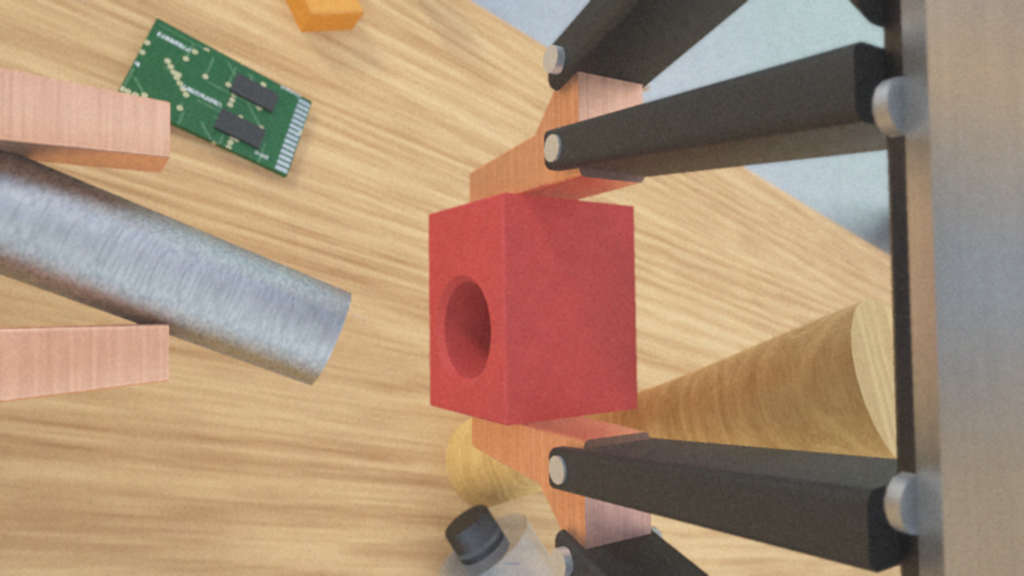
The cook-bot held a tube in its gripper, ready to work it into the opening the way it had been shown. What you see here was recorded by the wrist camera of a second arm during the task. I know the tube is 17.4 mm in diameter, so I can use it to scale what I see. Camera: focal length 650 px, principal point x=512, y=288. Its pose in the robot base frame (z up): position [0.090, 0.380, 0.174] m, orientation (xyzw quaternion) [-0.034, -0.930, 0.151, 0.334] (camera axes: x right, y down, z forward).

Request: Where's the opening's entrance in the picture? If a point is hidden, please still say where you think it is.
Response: x=461, y=330
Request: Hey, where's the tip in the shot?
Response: x=330, y=338
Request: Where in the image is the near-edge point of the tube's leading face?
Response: x=339, y=334
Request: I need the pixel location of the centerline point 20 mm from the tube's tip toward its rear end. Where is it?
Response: x=215, y=293
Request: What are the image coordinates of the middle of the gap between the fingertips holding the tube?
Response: x=164, y=244
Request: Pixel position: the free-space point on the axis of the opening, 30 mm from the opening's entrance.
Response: x=315, y=335
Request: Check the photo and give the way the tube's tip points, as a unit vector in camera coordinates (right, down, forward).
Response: [0.85, 0.39, 0.34]
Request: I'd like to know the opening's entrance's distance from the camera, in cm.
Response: 13.4 cm
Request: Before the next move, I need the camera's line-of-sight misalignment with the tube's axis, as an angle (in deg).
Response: 83
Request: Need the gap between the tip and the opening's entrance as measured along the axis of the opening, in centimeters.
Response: 2.85
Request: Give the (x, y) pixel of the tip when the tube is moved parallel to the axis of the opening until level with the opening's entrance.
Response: x=471, y=333
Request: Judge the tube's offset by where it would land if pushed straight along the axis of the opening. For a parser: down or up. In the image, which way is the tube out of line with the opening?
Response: down
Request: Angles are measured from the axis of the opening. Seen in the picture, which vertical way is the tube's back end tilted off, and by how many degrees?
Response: Up, 24°
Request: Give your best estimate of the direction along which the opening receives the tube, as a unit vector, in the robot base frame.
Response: [-0.99, 0.00, 0.10]
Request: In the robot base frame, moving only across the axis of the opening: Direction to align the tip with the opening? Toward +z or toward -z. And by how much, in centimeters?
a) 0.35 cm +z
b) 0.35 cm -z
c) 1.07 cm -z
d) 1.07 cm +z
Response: b
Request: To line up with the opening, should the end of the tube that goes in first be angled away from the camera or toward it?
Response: away
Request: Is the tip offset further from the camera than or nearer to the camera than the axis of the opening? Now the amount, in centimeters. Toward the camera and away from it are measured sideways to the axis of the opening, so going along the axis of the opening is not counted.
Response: 0.38 cm nearer
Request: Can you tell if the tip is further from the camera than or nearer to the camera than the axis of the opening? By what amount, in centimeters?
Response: 0.38 cm nearer
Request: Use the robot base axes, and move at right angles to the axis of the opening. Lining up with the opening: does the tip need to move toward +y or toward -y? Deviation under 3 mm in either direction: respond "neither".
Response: neither
